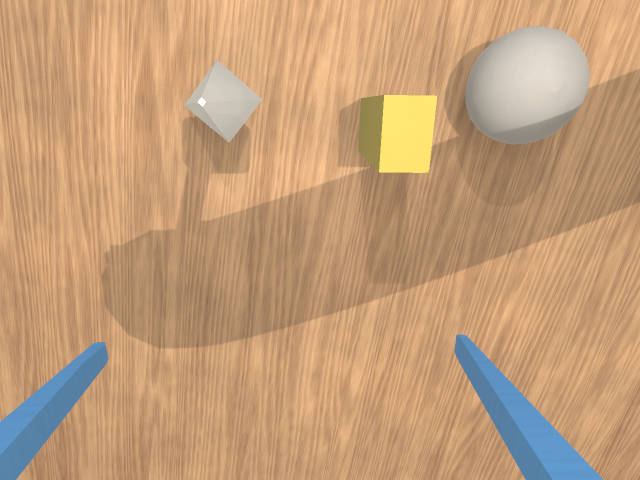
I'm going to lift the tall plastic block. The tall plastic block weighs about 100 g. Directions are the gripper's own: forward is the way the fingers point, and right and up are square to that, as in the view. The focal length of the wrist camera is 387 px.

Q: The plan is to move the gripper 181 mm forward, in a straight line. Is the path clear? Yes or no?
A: Yes

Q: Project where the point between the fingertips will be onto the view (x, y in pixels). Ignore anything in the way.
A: [299, 202]
